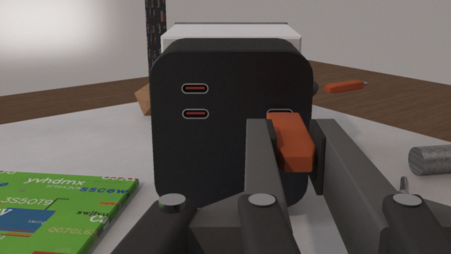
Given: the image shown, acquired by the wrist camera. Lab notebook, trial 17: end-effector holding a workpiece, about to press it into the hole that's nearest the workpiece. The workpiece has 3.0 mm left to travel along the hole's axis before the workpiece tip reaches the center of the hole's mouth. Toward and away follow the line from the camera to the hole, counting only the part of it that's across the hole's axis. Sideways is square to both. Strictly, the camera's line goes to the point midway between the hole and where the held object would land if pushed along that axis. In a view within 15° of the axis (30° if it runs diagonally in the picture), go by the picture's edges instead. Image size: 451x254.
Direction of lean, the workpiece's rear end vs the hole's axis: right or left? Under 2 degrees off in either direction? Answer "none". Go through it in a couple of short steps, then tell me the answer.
Tip at (280, 115)
30 mm back along its center line: (291, 144)
If it were straight, that would be at (291, 144)
The difference has a component of 0.0 px left
At about 3.5 px/mm, that's 0.0 / 3.5 = 0.0 mm
Its rear end leans asin(0.0 / 30) = 0° that way
=> none

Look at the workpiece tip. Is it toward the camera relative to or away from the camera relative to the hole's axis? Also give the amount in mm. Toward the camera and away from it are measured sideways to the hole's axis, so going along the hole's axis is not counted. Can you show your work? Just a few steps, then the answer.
Tip at (280, 115), hole at (279, 113)
Gap along the axis ≈ 3.0 mm
Pushed straight in, it lands at (279, 113)
Its miss has a component of 0.5 px toward the camera
Scale that way ≈ 2.71 px/mm
Offset = 0.5 / 2.71 = 0.2 mm
=> toward, 0.2 mm

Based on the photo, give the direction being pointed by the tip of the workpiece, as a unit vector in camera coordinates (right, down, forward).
[0.00, -0.30, 0.95]

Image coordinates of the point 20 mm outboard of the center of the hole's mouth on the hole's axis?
(286, 131)

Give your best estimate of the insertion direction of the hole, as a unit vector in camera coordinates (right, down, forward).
[0.00, -0.30, 0.95]
